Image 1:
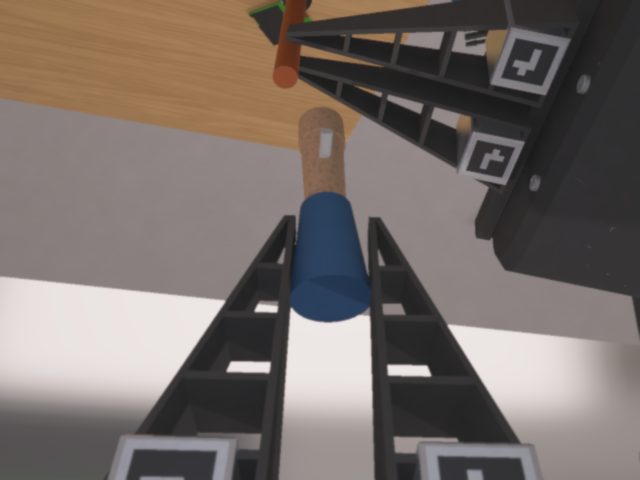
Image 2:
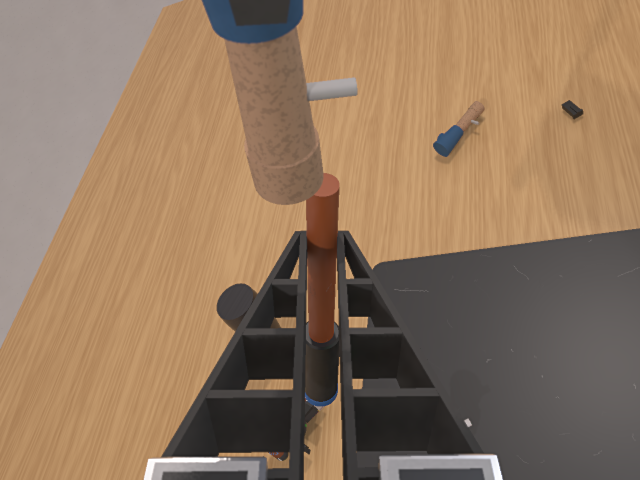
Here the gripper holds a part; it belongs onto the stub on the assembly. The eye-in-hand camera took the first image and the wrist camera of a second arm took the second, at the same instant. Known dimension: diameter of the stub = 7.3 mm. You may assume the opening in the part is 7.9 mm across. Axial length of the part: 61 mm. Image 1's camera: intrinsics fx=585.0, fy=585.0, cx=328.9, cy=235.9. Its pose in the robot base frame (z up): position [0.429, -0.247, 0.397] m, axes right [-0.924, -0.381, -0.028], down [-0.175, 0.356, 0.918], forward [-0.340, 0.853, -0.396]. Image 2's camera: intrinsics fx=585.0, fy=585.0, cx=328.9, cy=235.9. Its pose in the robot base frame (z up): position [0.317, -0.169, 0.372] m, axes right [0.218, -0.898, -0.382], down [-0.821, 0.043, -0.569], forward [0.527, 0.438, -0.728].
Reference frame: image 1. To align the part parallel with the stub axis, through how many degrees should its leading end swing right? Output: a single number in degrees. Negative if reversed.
4

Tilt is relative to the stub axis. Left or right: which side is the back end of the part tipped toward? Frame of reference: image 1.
Right

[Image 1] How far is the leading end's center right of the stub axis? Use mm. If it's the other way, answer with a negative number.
11.5

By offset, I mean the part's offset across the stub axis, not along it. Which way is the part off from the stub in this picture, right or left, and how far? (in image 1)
Right, 11.5 mm

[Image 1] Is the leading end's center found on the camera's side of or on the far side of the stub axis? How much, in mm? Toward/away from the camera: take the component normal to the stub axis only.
Far side, 6.6 mm

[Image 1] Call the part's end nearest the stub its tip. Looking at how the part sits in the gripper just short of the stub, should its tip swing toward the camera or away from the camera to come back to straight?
Its tip should swing 5° away from the camera.
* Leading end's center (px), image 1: x=320, y=124
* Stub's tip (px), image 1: x=285, y=77
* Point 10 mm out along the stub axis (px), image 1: x=282, y=94
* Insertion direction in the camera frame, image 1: [0.02, -0.68, 0.73]
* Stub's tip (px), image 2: x=322, y=184
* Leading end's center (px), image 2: x=288, y=179
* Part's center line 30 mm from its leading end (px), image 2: x=261, y=37
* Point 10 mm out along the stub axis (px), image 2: x=322, y=148
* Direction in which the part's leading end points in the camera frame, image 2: [0.08, 0.59, 0.80]
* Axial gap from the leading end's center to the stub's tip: 12.6 mm
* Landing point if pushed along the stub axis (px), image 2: x=291, y=225
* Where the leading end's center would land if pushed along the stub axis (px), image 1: x=322, y=101

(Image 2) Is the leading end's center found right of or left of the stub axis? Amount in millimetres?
Left, 6.6 mm
